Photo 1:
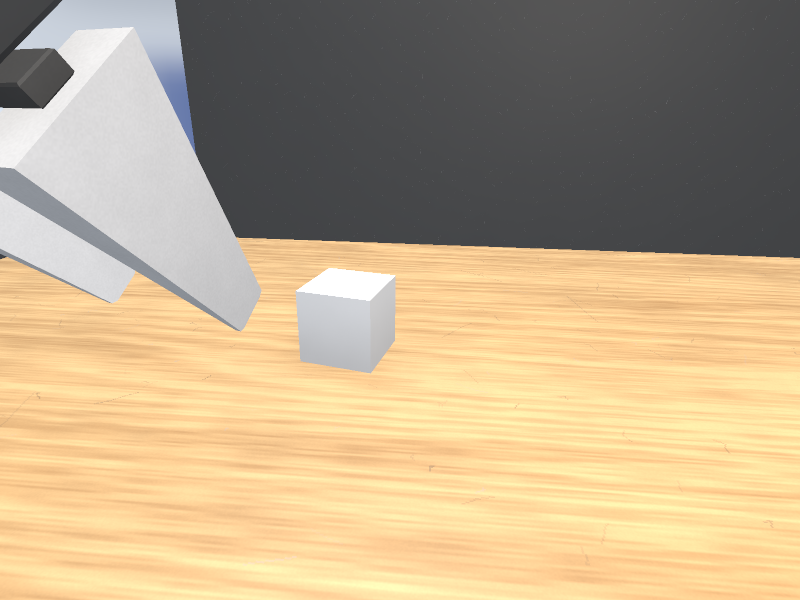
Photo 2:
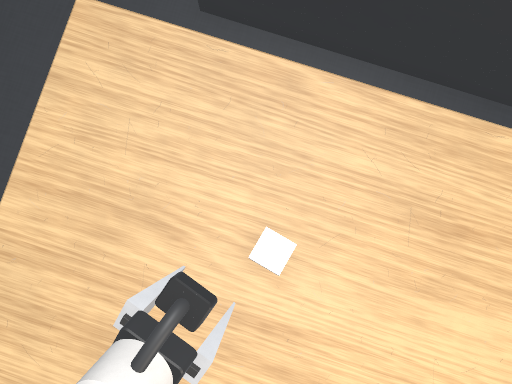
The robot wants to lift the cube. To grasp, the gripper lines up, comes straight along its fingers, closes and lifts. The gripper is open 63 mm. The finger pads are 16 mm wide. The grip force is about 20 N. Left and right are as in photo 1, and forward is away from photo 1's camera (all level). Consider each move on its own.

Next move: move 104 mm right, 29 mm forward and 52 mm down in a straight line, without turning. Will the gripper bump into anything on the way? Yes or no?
Yes

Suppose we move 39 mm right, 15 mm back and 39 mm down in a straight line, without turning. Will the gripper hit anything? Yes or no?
No

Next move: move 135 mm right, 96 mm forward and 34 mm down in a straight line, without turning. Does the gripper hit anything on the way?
Yes

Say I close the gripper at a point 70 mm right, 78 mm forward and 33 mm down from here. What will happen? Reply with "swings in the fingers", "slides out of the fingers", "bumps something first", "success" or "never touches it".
success

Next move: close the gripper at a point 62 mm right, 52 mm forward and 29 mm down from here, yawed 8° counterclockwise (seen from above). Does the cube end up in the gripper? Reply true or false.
true

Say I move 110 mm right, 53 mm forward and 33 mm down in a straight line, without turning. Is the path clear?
No

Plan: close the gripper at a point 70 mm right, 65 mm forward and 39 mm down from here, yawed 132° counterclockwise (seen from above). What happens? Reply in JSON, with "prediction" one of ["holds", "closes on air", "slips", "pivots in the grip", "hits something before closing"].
{"prediction": "slips"}

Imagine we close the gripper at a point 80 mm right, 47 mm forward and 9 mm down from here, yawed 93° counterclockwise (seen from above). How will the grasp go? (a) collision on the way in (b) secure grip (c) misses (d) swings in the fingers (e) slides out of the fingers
c

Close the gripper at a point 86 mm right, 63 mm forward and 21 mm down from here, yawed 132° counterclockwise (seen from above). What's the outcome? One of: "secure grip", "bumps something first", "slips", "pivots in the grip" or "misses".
slips

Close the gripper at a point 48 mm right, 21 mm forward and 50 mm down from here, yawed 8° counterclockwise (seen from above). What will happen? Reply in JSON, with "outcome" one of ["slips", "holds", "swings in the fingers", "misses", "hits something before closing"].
{"outcome": "hits something before closing"}
